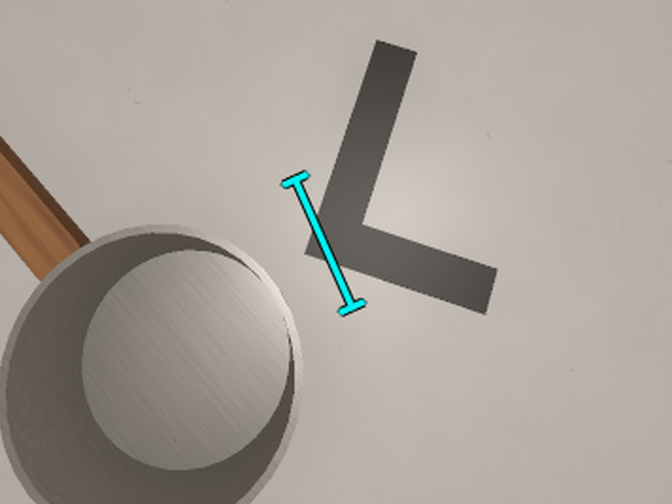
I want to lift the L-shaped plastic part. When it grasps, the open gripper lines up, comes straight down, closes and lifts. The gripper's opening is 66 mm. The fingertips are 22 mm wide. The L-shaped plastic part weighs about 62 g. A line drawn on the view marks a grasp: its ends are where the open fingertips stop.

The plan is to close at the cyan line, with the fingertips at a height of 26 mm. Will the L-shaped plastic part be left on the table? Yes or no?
Yes
